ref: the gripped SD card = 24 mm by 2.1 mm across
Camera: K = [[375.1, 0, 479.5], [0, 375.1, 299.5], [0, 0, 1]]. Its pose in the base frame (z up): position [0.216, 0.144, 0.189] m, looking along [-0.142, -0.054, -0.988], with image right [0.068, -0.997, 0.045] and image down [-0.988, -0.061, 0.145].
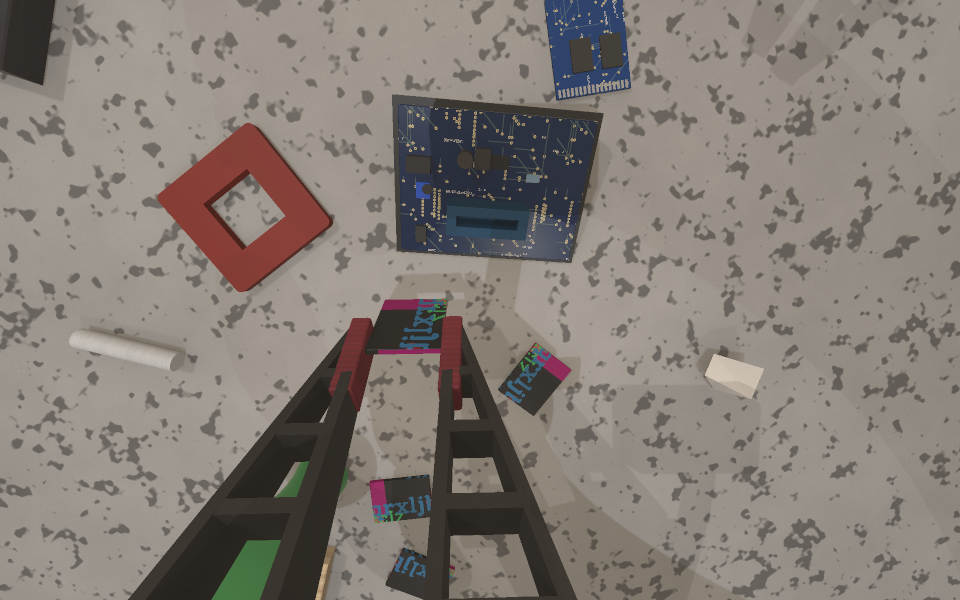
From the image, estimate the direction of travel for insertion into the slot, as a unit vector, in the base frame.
[0.36, 0.00, -0.93]
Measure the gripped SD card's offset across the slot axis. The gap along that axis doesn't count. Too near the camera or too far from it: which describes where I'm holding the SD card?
Too far from it.
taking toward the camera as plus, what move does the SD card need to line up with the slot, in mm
+25.3 mm
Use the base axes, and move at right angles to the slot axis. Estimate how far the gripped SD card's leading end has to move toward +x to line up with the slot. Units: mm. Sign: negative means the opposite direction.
22.3
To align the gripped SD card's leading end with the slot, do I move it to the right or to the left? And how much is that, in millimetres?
25.1 mm right
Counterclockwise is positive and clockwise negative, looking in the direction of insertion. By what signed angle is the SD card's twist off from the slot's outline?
+5.2°
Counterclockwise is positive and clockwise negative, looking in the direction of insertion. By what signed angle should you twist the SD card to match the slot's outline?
-5.2°
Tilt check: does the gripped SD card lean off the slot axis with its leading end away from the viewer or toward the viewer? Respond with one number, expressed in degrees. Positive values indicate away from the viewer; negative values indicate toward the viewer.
-0.2
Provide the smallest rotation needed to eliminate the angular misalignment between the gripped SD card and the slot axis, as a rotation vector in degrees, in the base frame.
[0, 0, 0]
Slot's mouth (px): x=487, y=223
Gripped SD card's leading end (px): x=416, y=301
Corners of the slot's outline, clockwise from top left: x=456, y=216, x=518, y=220, x=517, y=230, x=456, y=226
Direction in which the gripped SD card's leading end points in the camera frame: [-0.02, -0.49, 0.87]
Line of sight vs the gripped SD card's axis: 30.9°
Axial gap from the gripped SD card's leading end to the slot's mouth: 28.6 mm
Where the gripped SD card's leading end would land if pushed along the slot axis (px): x=424, y=270
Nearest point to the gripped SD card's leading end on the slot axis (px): x=489, y=248
